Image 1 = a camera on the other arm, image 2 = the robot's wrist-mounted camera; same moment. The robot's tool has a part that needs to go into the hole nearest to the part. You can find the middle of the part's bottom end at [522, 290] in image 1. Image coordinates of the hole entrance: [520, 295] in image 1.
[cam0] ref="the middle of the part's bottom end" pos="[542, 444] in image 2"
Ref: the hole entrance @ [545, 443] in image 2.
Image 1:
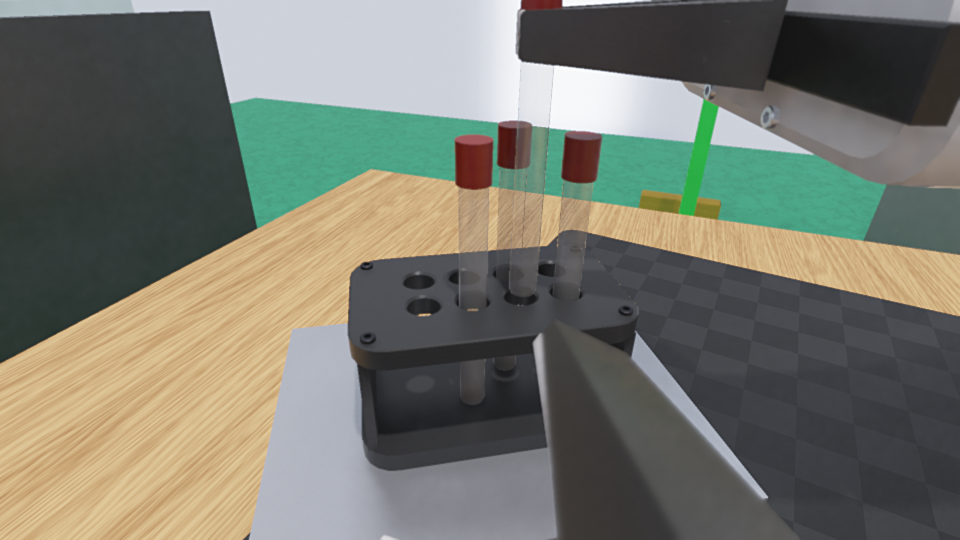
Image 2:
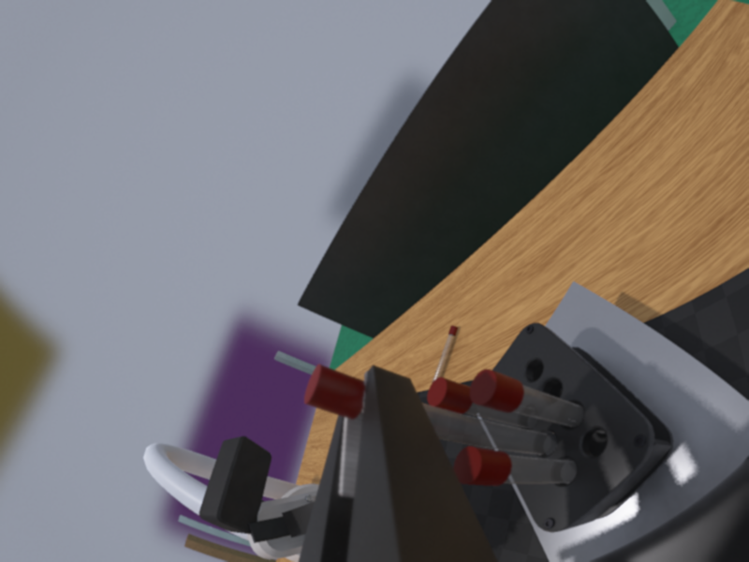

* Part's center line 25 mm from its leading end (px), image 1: [527, 213]
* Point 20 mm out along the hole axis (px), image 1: [523, 235]
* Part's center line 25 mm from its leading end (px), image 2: [500, 437]
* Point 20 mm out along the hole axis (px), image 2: [513, 437]
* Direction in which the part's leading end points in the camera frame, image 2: [0.87, 0.42, 0.25]
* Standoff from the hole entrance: 1.8 mm
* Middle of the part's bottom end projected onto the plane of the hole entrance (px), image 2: [545, 444]
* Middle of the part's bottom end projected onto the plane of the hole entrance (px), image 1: [522, 295]
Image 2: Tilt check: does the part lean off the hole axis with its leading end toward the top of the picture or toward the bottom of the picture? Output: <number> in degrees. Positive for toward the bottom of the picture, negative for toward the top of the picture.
0
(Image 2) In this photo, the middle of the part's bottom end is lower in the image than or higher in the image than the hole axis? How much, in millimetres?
0.4 mm lower
